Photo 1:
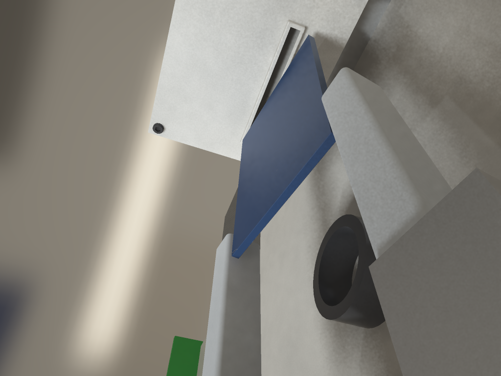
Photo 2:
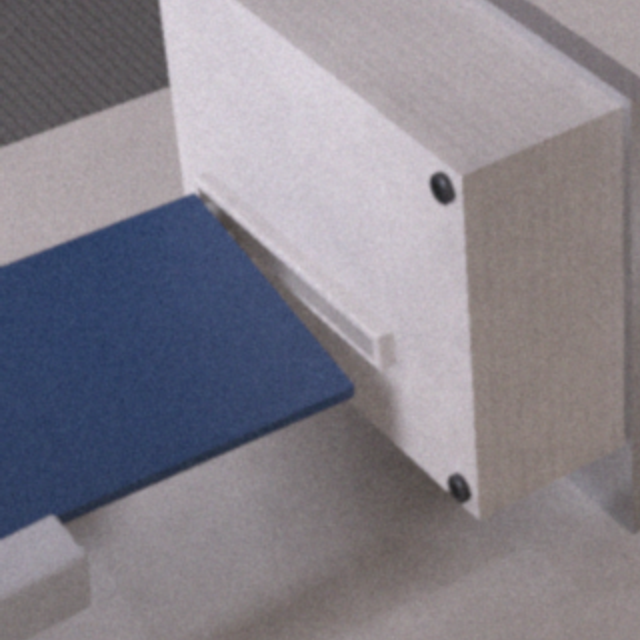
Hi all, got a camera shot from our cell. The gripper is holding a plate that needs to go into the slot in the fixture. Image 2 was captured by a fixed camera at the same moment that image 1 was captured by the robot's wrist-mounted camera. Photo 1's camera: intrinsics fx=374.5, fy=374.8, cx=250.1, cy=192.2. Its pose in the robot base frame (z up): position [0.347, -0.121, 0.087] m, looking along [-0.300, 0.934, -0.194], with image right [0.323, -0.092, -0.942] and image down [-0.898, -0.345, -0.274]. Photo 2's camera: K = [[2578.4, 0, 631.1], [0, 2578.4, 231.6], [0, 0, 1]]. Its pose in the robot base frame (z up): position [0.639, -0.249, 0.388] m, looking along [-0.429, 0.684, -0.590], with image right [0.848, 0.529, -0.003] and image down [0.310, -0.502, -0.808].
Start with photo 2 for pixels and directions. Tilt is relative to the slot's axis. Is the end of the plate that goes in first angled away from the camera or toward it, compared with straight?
toward
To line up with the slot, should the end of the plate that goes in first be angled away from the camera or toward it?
away
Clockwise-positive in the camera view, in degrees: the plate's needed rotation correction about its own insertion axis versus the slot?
-9°
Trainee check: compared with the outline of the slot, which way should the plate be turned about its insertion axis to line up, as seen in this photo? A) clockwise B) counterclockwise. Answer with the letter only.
B
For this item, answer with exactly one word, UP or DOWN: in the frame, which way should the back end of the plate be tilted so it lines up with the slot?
DOWN
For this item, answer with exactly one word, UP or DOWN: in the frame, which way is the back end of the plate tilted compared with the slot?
UP
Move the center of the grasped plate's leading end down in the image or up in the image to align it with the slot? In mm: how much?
3.2 mm up
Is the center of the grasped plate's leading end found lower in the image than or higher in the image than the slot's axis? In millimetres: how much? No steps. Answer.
3.2 mm lower
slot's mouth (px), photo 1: (269, 92)
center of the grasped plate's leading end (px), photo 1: (274, 93)
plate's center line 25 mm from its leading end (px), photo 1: (275, 117)
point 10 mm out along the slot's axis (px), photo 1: (269, 100)
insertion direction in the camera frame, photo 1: [0.02, -0.63, 0.78]
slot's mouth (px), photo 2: (282, 270)
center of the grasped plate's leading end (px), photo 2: (272, 291)
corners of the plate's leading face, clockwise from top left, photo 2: (195, 191), (355, 385), (355, 396), (195, 202)
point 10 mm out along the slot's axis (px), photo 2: (243, 287)
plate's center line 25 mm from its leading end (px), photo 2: (169, 333)
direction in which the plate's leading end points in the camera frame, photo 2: [0.81, -0.35, 0.47]
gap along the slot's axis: 4.1 mm
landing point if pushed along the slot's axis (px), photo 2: (289, 283)
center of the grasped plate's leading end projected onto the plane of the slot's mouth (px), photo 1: (274, 90)
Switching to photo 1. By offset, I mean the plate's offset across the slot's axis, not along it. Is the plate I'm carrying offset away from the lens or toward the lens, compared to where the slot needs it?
It's offset toward the lens.
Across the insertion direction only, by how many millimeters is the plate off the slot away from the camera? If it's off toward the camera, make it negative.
-1.0 mm
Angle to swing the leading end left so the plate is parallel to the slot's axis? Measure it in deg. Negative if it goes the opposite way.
1
